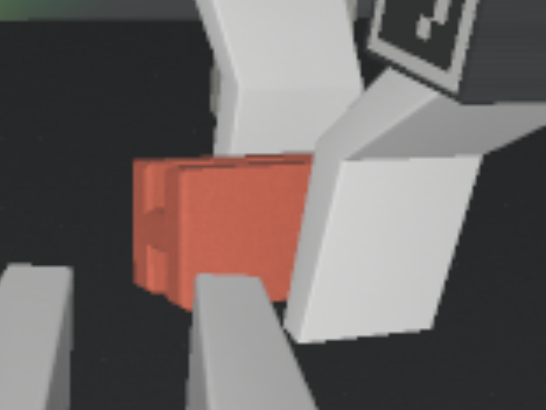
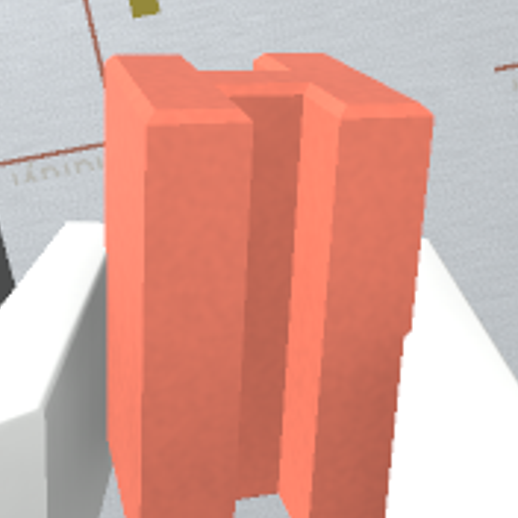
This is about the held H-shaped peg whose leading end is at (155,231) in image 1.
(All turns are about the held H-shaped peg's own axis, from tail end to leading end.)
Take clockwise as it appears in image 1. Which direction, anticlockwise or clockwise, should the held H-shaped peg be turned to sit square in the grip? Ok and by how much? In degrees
clockwise, 17°

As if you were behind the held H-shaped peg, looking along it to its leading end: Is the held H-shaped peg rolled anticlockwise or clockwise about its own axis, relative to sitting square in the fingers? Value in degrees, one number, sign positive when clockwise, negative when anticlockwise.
17
